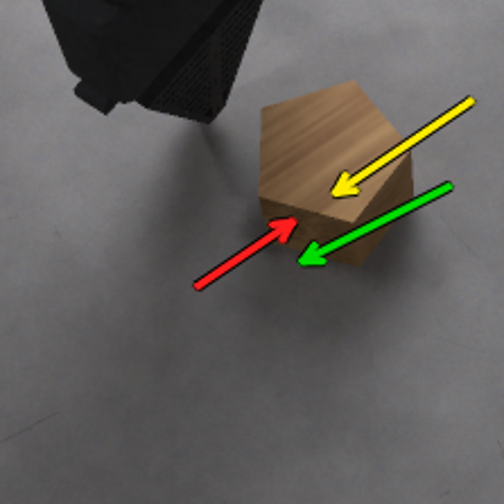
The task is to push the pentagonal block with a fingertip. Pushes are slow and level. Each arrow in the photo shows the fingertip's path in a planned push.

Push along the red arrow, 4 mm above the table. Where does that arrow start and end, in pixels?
From (197, 286) to (292, 222)

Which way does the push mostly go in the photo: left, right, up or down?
right

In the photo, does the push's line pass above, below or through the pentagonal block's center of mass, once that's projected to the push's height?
Through it

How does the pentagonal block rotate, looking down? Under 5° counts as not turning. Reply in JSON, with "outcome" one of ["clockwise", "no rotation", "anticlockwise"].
{"outcome": "no rotation"}
